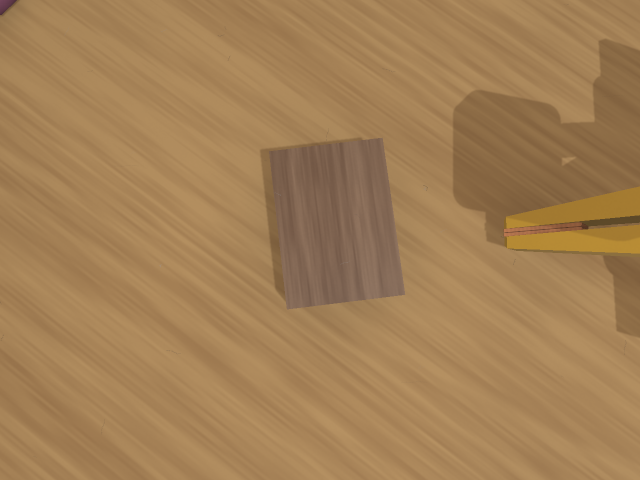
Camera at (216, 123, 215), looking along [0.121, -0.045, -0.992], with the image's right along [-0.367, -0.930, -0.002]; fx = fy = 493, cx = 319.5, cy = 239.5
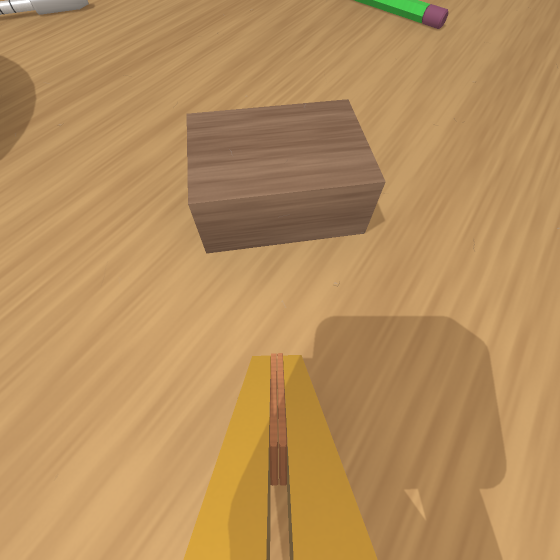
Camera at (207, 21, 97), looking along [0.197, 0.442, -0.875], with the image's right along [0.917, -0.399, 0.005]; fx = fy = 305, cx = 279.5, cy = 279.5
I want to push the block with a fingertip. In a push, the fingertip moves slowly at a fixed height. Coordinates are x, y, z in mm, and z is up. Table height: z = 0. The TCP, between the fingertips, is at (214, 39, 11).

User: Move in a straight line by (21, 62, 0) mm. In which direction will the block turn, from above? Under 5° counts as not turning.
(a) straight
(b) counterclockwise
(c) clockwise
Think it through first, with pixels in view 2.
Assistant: The push goes from (277, 369) to (262, 195).
In view 2, it goes mostly up.
The center of mass is at (278, 175). Projected to the push's height, it's at (278, 181).
The push's line passes left of the center of mass.
Pushing up, left of the center of mass, turns it clockwise.
Answer: c
